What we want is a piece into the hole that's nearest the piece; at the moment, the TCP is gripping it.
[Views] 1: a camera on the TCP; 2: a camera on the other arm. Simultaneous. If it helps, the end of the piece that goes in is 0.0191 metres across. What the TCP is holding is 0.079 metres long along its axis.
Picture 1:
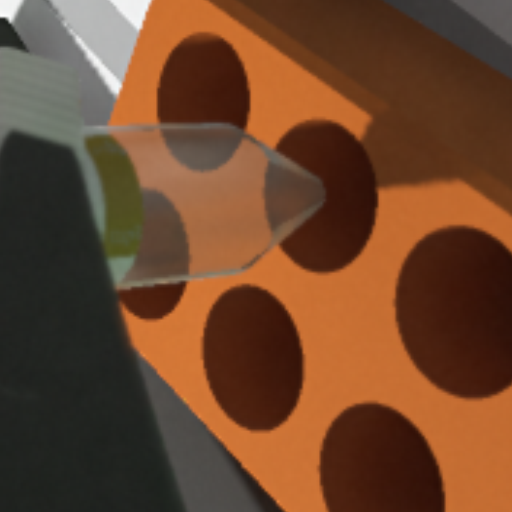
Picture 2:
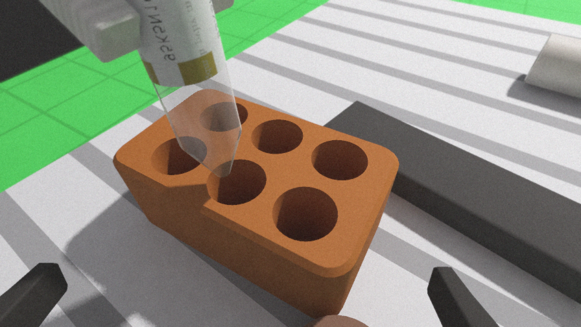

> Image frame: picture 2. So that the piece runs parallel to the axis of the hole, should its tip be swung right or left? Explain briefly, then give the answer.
Tip at (223, 172)
50 mm back along its center line: (172, 22)
If it were straight, that would be at (184, 23)
The difference has a component of 11.1 px left
At about 4.58 px/mm, that's 11.1 / 4.58 = 2.4 mm
Its rear end leans asin(2.4 / 50) = 3° that way, so its tip points right
Final answer: left
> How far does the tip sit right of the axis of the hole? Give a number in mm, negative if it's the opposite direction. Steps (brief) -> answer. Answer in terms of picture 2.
Tip at (223, 172), hole at (236, 180)
Gap along the axis ≈ 5.2 mm
Pushed straight in, it lands at (225, 182)
Its miss has a component of 10.6 px left
Scale that way ≈ 2.88 px/mm
Offset = 10.6 / 2.88 = 3.7 mm
Final answer: -3.7
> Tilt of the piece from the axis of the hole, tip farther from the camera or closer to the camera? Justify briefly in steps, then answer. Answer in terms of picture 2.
If it were straight, the piece would be seen about 44° from end-on
It's seen about 46° from end-on
Its rear end leans 46 - 44 = 2° farther from the camera, so its tip points closer to the camera
Final answer: closer
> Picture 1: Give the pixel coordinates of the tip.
(311, 193)
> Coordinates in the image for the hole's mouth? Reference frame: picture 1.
(318, 195)
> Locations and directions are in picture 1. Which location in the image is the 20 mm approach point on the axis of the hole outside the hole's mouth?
(209, 200)
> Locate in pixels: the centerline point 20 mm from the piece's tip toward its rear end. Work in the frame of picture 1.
(205, 200)
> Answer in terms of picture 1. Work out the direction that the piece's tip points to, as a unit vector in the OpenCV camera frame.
[0.79, -0.01, 0.62]
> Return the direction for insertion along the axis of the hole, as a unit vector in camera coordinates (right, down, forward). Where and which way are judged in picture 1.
[0.82, 0.00, 0.57]
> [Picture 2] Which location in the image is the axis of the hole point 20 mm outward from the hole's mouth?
(227, 138)
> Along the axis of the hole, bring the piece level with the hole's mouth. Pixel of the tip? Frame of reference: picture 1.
(338, 192)
